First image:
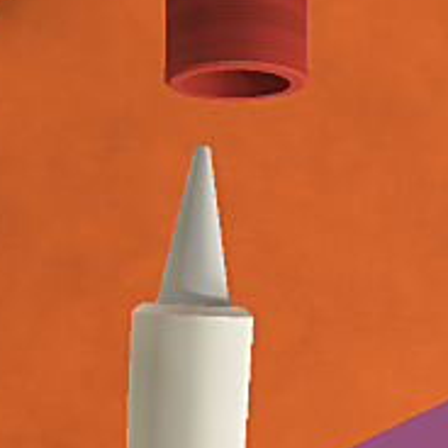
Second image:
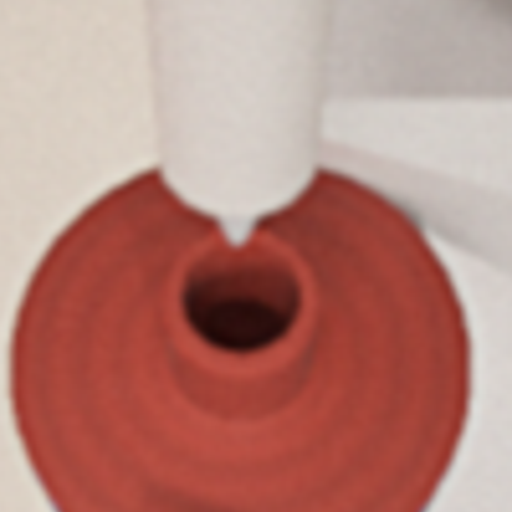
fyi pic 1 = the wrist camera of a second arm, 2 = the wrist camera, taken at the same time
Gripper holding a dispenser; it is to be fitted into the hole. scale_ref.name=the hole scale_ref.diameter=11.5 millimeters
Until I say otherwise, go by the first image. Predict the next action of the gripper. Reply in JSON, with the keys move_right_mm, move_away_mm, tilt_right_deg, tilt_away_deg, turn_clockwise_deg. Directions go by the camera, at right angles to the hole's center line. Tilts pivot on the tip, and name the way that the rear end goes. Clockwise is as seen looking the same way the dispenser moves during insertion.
{"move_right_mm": 3.6, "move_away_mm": -1.4, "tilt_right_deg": 3, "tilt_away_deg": -1, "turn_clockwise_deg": 0}
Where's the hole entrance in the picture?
(236, 84)
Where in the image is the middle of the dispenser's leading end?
(202, 147)
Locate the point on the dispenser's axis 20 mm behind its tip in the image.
(191, 327)
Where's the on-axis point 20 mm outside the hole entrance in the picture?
(236, 264)
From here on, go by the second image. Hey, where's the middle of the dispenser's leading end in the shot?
(237, 235)
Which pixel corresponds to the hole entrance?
(241, 297)
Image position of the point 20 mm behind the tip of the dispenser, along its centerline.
(238, 136)
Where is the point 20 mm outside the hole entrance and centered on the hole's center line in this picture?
(241, 223)
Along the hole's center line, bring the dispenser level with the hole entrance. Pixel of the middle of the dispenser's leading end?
(237, 260)
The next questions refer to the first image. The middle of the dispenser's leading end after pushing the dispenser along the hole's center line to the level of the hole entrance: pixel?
(202, 87)
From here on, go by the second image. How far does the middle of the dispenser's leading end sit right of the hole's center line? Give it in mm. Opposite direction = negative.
-0.4
